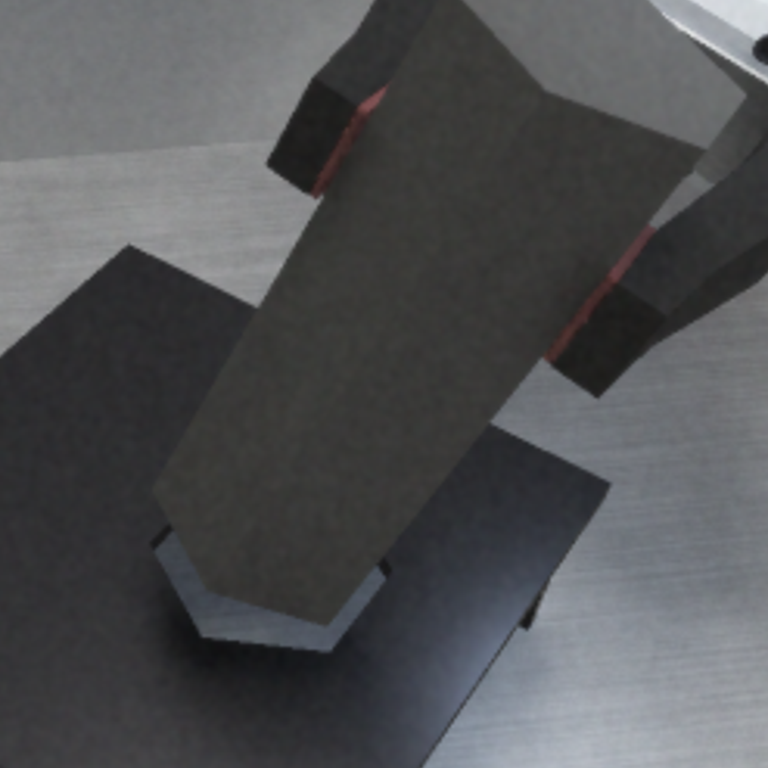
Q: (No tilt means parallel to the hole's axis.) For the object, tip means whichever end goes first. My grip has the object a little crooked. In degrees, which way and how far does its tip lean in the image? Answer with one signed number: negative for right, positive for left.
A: 18°
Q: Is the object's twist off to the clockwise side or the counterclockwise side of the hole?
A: counterclockwise
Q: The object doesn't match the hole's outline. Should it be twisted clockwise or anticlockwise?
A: clockwise
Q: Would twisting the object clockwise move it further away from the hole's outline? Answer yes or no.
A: No
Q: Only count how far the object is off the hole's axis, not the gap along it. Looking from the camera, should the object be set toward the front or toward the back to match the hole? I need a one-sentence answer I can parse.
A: It should be set toward the back.
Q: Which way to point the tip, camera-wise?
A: Away from the camera.
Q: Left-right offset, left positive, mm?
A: 1.5 mm
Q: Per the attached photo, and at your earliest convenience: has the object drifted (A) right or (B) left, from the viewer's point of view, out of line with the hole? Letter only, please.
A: B
